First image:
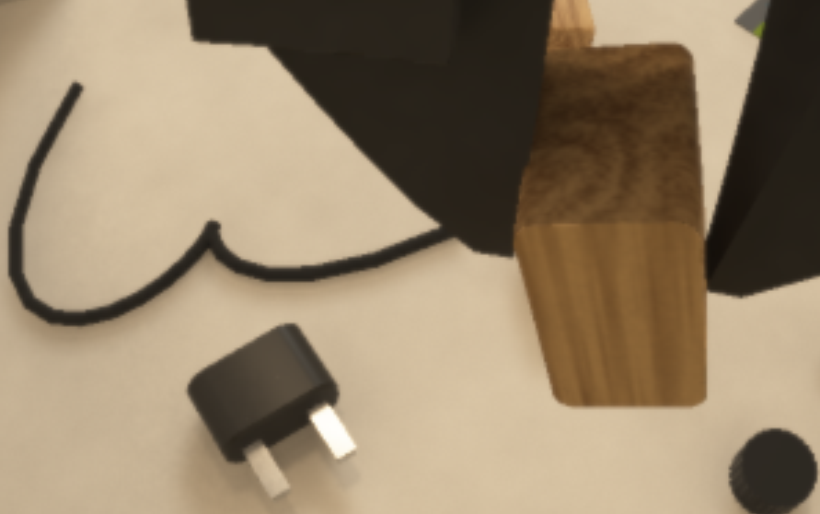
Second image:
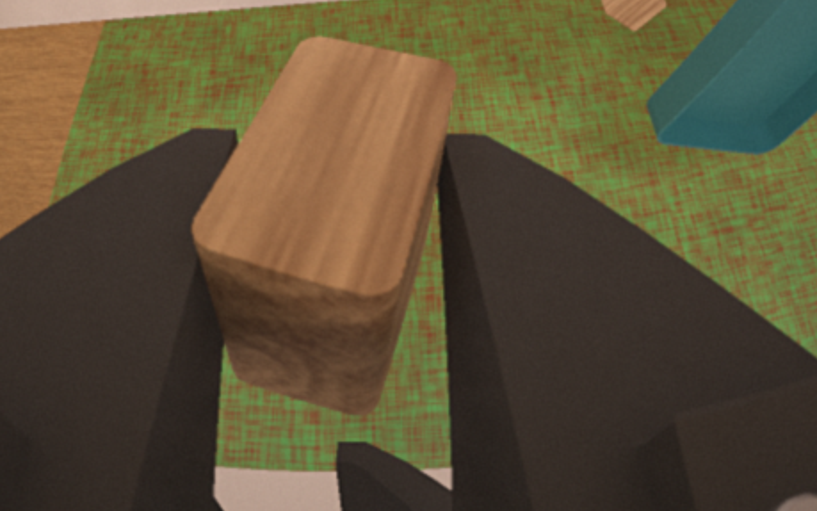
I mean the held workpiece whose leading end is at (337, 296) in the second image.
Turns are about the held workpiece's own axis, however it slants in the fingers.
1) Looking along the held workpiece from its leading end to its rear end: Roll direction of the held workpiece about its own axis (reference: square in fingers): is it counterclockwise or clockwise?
Counterclockwise
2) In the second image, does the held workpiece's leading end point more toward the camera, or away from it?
Away
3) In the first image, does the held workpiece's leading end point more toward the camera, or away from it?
Toward
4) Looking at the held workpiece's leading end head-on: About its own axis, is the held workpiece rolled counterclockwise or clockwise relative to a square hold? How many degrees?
16.6 degrees counterclockwise
